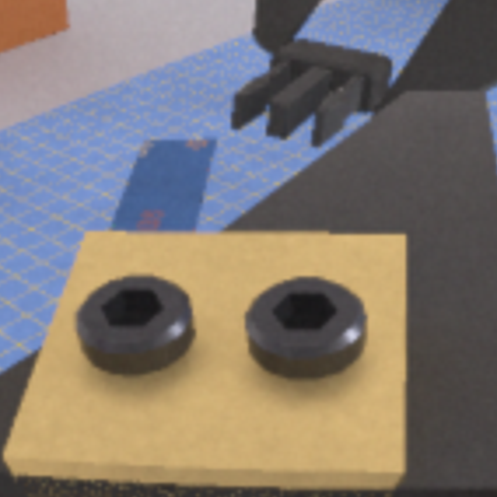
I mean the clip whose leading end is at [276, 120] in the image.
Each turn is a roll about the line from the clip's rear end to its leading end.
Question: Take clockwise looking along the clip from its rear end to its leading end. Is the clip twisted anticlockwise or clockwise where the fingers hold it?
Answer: Clockwise
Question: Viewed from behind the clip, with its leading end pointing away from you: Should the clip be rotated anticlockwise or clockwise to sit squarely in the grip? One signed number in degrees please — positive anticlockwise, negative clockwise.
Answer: 22
